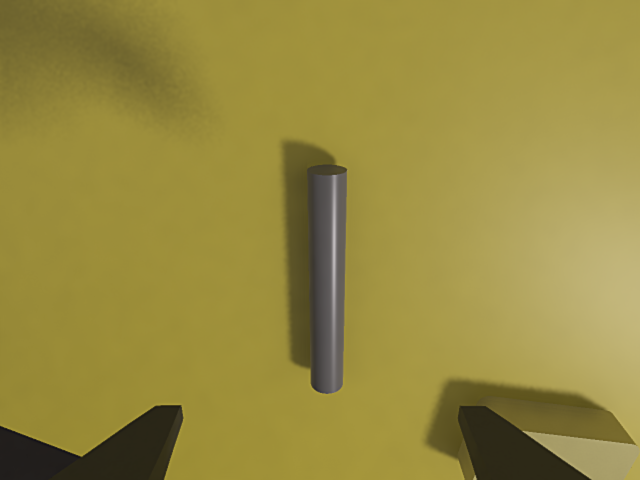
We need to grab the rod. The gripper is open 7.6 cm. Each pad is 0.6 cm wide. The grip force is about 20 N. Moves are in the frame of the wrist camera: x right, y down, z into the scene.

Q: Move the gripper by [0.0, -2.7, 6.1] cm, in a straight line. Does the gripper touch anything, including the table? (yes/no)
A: no

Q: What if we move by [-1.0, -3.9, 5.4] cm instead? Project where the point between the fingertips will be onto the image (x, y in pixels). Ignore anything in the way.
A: [293, 260]

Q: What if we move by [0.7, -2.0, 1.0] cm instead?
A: [343, 330]

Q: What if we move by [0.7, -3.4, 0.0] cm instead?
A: [346, 288]
